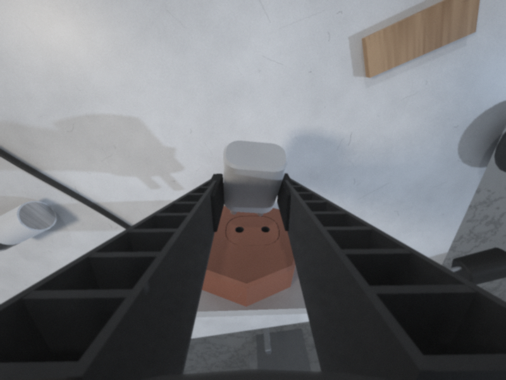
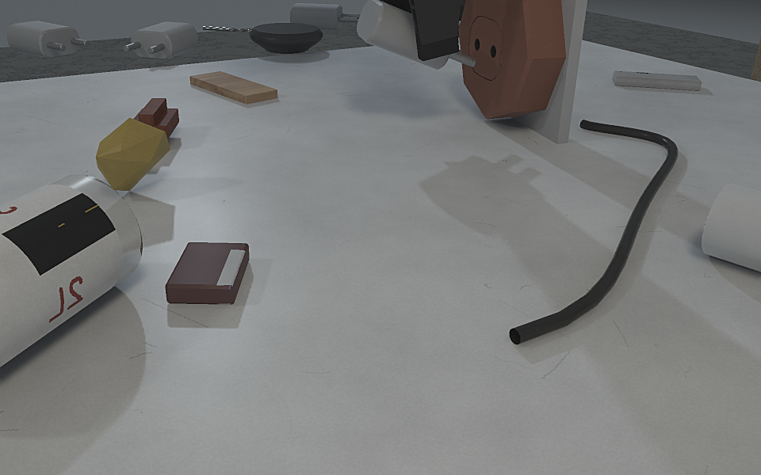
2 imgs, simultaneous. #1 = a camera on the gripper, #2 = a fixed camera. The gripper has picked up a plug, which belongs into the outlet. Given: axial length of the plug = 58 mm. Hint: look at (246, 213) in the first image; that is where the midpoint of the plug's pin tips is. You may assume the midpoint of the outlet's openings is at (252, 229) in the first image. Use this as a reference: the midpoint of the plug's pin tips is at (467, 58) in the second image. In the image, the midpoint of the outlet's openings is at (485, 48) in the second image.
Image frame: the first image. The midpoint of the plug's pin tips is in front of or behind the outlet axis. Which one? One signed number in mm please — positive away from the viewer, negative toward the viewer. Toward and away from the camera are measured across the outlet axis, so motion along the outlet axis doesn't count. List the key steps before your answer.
The first image: tip at (246, 213), outlet at (252, 229)
The second image: tip at (467, 58), outlet at (485, 48)
Let g be the gap along the axis, d the offset away from the first image's camera, and s the offset to the right in the first image
s ≈ -4.4 mm
In the first image it looks 11.3 mm out along the axis: 0.73 g + 0.68 d + 0.01 s = 11.3
In the second image it looks 5.1 mm across the axis (down is positive): 0.96 d - 0.26 s = 5.1
Solving: g = 11.7 mm, d = 4.1 mm
Answer: 4.1
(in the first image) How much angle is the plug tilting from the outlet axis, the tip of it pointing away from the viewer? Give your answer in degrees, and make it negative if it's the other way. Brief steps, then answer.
If it were straight, the plug would be seen about 51° from end-on
It's seen about 30° from end-on
Its tail end leans 51 - 30 = 21° toward the viewer, so its tip points away from the viewer
Answer: 21
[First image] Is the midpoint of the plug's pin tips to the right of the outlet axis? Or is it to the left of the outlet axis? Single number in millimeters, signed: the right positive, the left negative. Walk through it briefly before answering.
Tip at (246, 213), outlet at (252, 229)
Gap along the axis ≈ 11.7 mm
Pushed straight in, it lands at (246, 225)
Its miss has a component of 6.0 px to the left
Scale that way ≈ 1.36 px/mm
Offset = 6.0 / 1.36 = 4.4 mm
Answer: -4.4
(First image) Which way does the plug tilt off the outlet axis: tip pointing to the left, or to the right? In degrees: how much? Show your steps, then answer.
Tip at (246, 213)
50 mm back along its center line: (254, 165)
If it were straight, that would be at (248, 146)
The difference has a component of 6.7 px to the right
At about 1.79 px/mm, that's 6.7 / 1.79 = 3.7 mm
Its tail end leans asin(3.7 / 50) = 4° that way, so its tip points to the left
Answer: Left, 4°
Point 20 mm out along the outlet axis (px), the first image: (253, 207)
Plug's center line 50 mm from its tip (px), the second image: (383, 25)
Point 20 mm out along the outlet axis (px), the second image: (450, 49)
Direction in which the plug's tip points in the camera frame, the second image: [0.89, 0.24, 0.40]
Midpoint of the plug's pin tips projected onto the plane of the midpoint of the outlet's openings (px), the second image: (487, 57)
